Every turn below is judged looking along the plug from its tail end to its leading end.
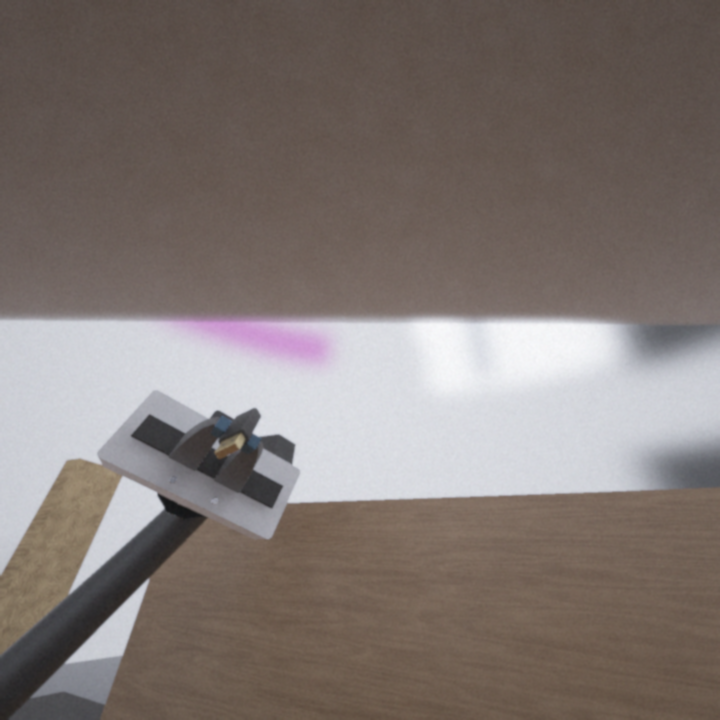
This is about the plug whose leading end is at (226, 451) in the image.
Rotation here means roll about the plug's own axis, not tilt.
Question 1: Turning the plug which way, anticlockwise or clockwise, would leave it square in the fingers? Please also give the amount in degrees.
Clockwise, 30°
